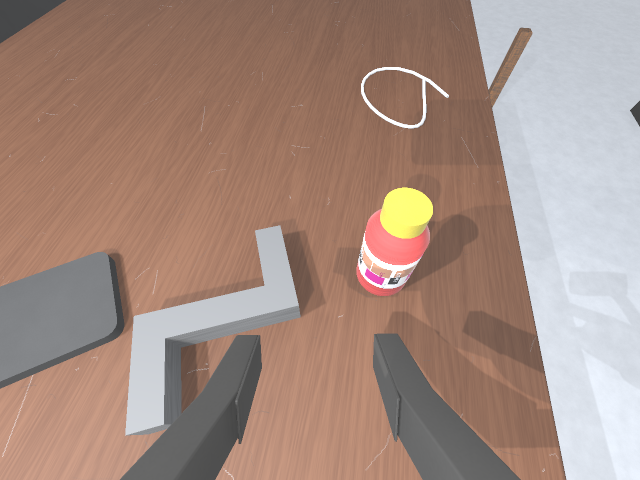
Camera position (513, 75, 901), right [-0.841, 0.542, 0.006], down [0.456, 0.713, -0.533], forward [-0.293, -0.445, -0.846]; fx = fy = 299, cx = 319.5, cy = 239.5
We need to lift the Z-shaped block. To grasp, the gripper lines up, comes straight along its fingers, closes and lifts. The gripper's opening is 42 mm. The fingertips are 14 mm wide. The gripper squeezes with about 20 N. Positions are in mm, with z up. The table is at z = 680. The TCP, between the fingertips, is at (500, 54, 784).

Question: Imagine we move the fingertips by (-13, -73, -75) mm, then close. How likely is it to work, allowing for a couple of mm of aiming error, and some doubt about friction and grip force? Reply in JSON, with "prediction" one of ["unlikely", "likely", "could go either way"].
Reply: {"prediction": "could go either way"}
